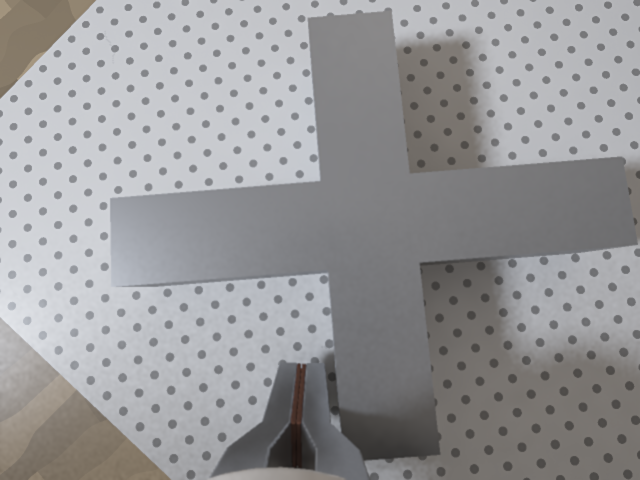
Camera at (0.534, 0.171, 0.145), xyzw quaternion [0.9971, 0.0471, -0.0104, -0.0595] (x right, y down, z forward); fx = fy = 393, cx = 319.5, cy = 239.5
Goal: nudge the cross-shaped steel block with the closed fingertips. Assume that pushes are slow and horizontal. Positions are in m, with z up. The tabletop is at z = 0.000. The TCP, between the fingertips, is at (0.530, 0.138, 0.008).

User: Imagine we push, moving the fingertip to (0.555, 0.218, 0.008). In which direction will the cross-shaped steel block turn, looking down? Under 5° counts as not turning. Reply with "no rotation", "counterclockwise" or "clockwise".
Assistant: no rotation

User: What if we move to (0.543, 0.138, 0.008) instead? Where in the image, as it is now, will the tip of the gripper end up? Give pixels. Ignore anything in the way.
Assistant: (342, 390)

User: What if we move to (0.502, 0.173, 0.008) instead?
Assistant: (233, 273)

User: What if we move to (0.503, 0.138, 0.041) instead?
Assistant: (190, 406)
